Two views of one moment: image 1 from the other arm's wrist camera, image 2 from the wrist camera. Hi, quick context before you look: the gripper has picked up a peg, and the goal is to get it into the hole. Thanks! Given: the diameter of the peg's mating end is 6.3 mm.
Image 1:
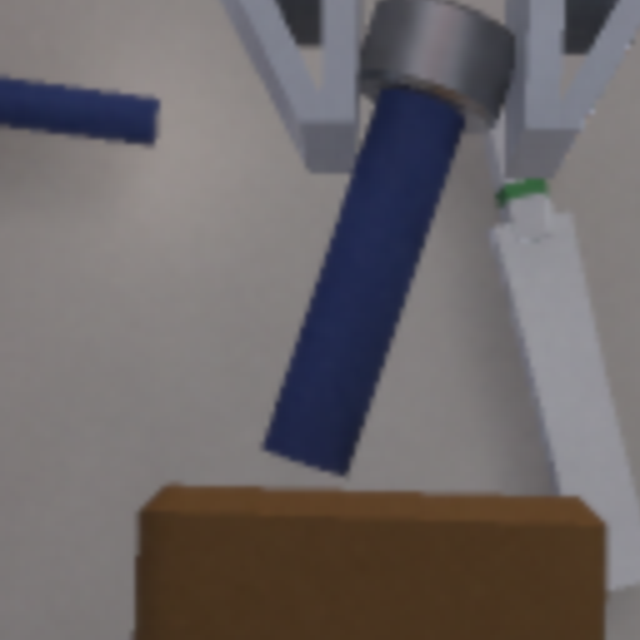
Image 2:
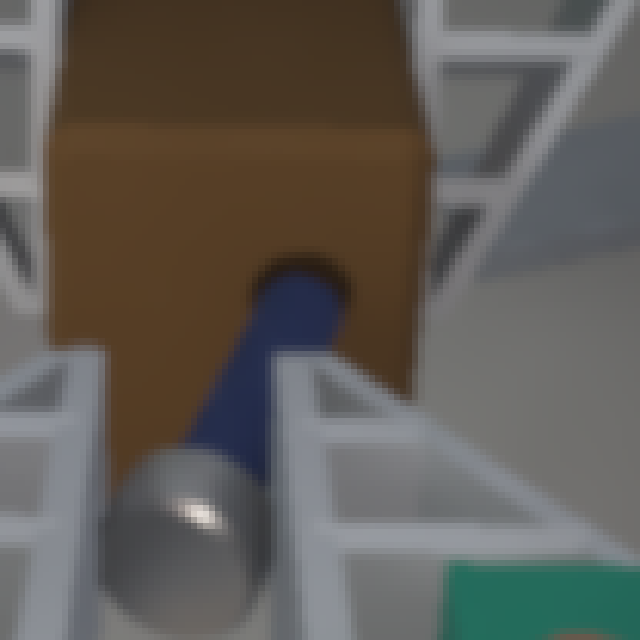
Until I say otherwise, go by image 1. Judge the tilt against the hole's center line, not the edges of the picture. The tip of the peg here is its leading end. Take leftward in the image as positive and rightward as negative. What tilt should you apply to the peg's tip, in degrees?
-16.4°
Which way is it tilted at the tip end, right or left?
left
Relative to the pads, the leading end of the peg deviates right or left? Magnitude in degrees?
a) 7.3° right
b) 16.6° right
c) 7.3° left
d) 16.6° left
d
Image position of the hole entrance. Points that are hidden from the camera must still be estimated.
(299, 492)
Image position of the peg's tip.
(303, 463)
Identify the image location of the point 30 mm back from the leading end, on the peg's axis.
(441, 51)
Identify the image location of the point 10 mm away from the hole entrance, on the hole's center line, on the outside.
(304, 349)
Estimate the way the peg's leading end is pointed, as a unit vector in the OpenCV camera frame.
[-0.31, 0.95, 0.03]
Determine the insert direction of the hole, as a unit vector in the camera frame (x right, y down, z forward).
[-0.03, 1.00, -0.01]
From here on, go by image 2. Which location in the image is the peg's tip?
(301, 312)
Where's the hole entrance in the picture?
(303, 298)
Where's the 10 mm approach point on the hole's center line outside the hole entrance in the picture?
(309, 375)
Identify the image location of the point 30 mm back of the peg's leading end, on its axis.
(181, 554)
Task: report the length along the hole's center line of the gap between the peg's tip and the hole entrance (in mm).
2.0 mm
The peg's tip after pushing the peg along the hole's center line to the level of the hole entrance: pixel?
(299, 297)
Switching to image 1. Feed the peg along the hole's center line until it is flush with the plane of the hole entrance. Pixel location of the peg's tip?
(302, 492)
